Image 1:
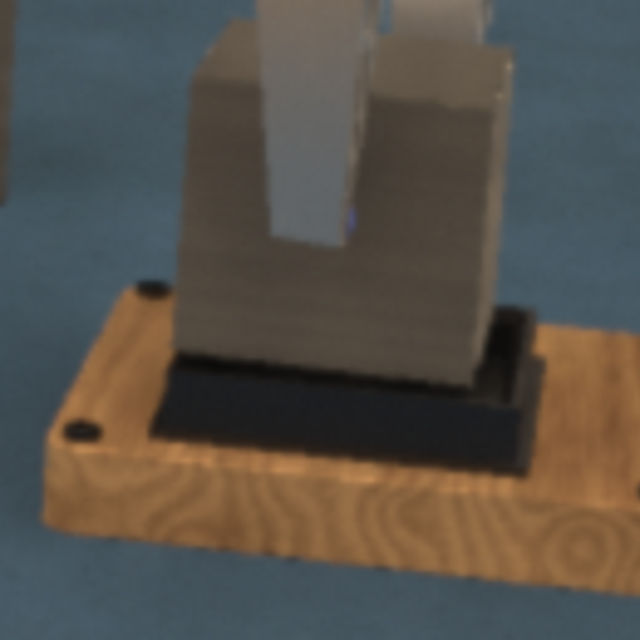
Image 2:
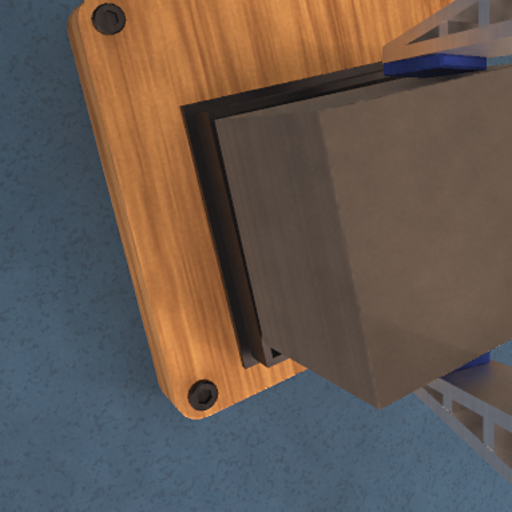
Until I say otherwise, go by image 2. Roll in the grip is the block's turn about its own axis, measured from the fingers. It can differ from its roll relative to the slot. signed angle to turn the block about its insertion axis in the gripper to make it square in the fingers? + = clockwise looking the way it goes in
+13°
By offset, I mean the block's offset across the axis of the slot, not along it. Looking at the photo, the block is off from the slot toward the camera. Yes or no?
Yes
